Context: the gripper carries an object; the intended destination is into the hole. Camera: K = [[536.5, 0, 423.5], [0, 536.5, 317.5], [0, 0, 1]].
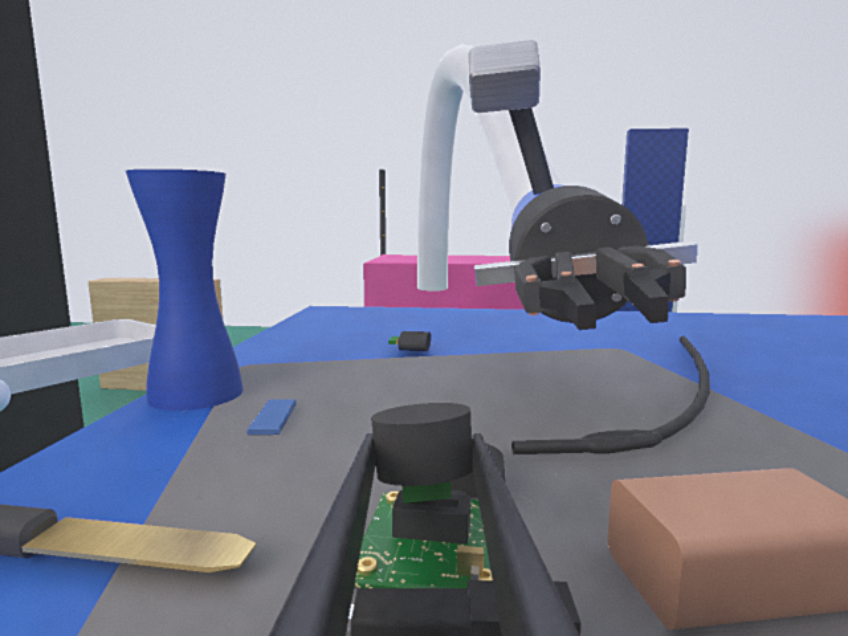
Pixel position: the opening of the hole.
(432, 501)

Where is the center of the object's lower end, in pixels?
(427, 498)

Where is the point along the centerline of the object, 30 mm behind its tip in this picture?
(421, 415)

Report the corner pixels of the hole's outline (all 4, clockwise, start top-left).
(407, 496), (458, 500), (457, 507), (405, 503)

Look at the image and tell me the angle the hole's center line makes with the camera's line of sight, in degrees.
60.0°

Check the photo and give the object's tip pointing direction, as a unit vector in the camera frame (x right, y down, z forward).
[0.06, 0.96, 0.27]

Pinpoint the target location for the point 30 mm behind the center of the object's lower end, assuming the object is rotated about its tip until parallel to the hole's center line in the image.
(427, 412)

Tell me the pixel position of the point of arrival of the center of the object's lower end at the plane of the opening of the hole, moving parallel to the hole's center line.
(427, 500)

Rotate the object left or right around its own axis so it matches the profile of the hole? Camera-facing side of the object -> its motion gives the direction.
Left

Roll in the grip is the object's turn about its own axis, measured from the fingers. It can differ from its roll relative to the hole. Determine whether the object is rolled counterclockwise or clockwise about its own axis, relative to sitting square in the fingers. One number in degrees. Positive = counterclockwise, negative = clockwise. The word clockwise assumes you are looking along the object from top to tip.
4.7

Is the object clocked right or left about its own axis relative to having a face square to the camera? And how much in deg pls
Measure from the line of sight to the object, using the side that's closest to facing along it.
Right, 2.6°

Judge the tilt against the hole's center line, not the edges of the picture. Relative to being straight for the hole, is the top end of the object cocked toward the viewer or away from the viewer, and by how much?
Toward the viewer, 4.5°

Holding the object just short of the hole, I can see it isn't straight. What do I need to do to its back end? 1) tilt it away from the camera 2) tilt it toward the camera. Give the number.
1

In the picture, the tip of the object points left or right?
right

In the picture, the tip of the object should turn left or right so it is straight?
left
